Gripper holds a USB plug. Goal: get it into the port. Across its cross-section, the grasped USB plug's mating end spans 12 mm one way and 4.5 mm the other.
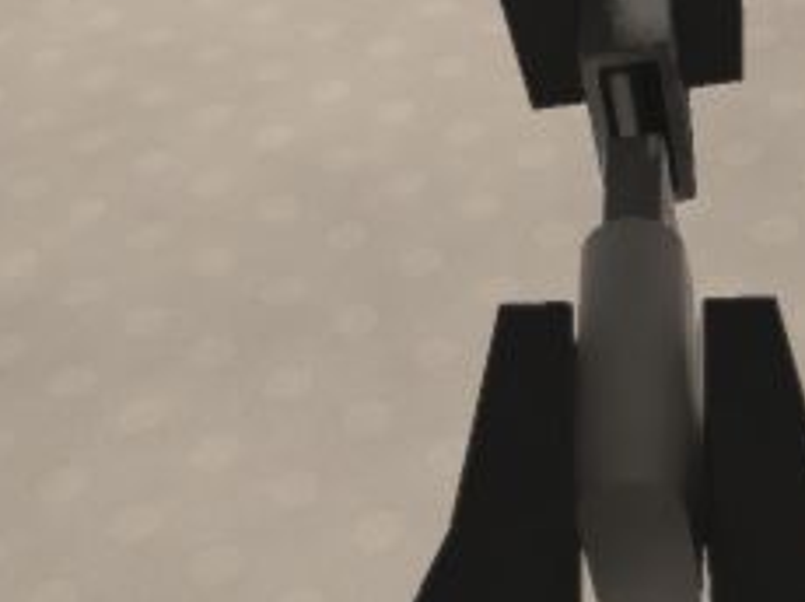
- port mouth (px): (639,130)
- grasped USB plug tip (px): (643,192)
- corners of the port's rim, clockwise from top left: (595,68), (658,59), (680,190), (620,198)
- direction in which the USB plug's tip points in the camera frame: [0.03, -0.69, 0.72]
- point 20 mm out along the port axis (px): (642,284)
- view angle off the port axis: 32°
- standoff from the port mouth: 3.1 mm
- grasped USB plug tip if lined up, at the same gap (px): (639,152)
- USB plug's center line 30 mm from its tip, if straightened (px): (651,453)
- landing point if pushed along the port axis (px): (643,171)
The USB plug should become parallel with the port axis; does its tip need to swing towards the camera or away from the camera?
away
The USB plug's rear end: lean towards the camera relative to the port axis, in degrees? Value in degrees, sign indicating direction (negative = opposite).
-6
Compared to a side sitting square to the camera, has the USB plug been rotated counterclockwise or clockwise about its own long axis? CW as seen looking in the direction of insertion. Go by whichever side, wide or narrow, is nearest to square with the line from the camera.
counterclockwise
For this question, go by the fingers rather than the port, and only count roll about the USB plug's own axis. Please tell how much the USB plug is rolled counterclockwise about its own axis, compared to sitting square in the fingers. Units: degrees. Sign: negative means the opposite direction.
7
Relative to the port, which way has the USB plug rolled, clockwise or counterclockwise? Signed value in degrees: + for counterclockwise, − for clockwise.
-1
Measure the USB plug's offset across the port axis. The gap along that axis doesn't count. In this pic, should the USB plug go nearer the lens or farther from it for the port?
Nearer
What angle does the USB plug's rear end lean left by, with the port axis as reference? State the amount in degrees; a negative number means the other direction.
1
